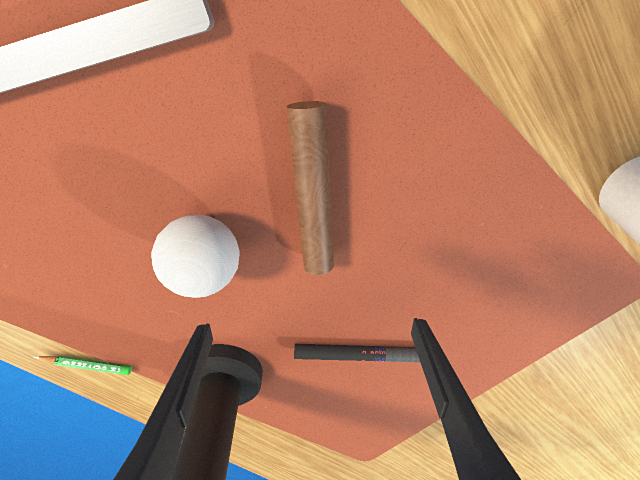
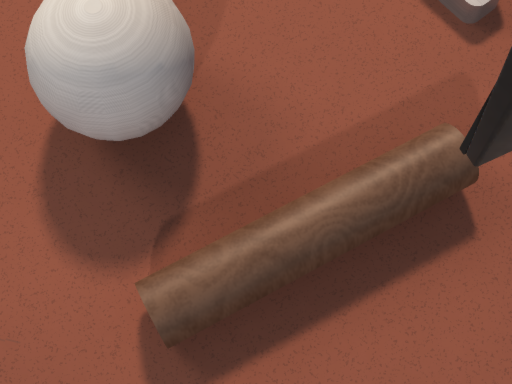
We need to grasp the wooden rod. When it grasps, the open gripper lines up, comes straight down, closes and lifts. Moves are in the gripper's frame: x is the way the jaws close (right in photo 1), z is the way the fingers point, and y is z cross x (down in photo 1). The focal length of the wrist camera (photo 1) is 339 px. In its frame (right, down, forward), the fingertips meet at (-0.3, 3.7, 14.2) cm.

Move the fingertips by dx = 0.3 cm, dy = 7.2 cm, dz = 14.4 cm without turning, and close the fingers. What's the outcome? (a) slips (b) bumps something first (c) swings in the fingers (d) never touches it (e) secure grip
e

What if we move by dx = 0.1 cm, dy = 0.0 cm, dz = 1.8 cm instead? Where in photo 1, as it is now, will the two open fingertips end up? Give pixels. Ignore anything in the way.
(223, 301) and (404, 297)

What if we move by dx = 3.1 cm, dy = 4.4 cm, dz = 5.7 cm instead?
(294, 310) and (426, 307)
